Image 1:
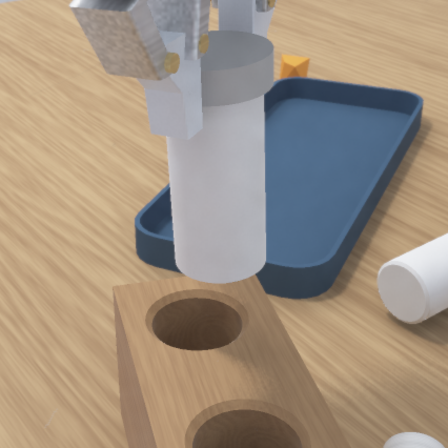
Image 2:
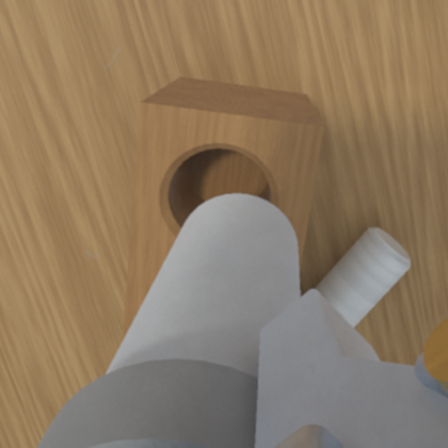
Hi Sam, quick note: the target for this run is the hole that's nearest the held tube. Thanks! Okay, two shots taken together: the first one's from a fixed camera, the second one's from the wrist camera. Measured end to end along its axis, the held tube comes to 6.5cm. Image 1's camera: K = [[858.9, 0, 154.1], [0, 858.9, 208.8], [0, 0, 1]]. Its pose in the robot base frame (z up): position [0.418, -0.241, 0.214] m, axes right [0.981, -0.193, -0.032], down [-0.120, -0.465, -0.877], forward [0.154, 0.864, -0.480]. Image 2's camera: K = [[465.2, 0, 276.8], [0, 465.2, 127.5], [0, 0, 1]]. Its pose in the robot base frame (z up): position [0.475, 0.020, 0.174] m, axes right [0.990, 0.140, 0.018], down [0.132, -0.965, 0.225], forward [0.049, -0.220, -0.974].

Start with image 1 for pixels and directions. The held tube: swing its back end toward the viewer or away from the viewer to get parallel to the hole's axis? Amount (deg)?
away, 0.3°
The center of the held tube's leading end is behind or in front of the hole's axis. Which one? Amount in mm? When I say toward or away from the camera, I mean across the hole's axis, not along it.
in front, 0.3 mm
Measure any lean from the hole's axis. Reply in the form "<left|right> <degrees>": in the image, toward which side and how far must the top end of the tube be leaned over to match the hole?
right 2.4
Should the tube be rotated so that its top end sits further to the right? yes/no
yes
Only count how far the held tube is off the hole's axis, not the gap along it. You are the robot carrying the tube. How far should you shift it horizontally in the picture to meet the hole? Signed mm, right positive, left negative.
-7.2 mm
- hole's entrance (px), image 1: (197, 318)
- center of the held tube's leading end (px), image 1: (220, 260)
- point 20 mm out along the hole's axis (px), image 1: (196, 263)
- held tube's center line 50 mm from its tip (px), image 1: (213, 104)
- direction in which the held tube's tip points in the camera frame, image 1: [0.07, 0.87, 0.48]
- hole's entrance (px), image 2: (219, 200)
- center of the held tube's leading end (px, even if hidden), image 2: (238, 248)
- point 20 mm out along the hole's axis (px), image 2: (209, 233)
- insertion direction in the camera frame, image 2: [-0.02, -0.22, 0.97]
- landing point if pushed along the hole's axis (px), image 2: (243, 210)
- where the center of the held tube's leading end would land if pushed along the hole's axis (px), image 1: (220, 318)
